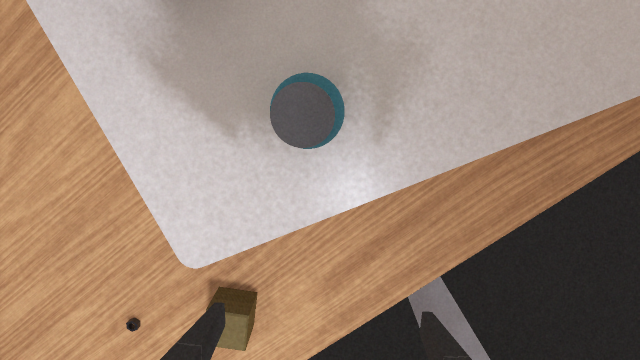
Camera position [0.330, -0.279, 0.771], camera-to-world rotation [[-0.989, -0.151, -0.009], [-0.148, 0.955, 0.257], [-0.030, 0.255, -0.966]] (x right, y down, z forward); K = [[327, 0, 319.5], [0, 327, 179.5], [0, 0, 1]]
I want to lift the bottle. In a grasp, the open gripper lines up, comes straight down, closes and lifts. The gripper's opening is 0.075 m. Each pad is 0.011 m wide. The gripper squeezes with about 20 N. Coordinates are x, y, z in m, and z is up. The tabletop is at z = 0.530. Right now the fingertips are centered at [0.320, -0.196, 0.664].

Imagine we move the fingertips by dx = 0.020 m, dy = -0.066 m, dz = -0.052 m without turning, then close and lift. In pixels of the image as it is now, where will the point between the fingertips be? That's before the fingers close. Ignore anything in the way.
[304, 125]

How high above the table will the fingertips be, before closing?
0.081 m

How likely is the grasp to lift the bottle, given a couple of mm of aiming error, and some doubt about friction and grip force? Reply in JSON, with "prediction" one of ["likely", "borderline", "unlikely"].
{"prediction": "likely"}

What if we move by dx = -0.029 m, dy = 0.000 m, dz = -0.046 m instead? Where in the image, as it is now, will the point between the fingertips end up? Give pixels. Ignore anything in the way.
[378, 266]

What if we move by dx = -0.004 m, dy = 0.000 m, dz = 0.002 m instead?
[332, 324]
